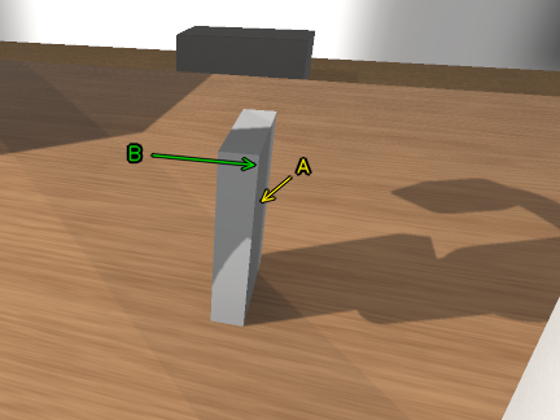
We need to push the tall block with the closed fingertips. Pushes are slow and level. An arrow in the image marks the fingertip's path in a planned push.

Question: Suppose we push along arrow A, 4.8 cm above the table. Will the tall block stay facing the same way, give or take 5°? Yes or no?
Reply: Yes
